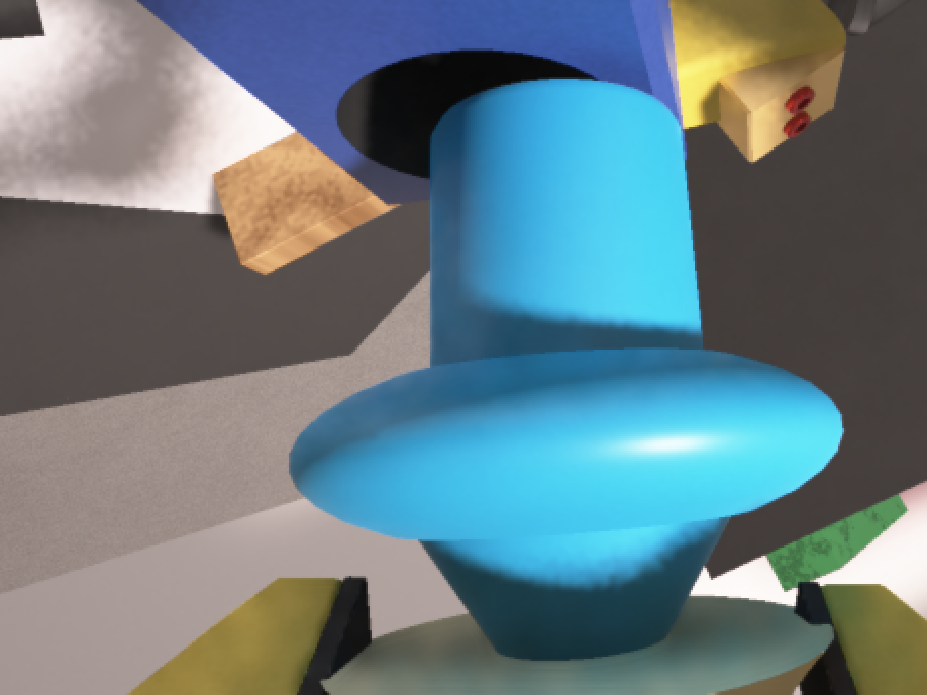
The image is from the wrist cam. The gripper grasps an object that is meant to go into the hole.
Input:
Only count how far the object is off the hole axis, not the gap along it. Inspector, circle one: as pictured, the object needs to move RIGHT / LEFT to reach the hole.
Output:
Left

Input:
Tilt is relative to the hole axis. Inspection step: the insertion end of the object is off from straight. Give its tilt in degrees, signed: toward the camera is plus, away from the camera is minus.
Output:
4°

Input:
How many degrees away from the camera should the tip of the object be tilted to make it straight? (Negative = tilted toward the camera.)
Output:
4°

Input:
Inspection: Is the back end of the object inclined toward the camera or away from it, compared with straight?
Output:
The back end is inclined 4° away from the camera.
